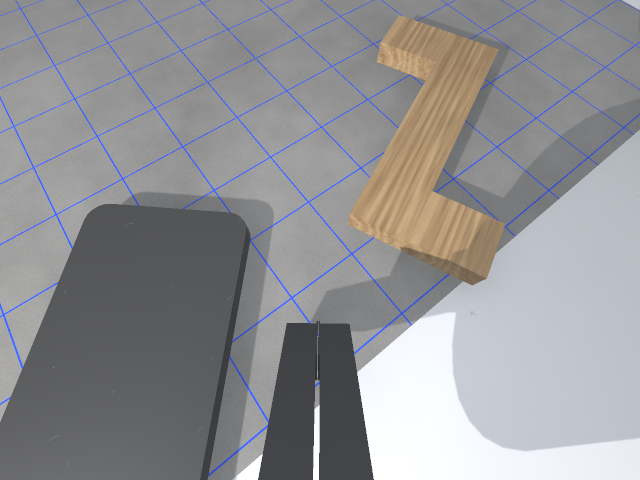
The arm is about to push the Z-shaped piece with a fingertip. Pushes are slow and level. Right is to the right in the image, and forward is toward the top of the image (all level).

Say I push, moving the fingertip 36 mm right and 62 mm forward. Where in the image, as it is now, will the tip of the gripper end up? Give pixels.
(395, 193)

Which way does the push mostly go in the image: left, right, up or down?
up

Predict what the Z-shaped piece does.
It slides along with almost no turn.

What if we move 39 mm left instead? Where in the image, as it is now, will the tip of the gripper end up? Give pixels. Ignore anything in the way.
(217, 332)
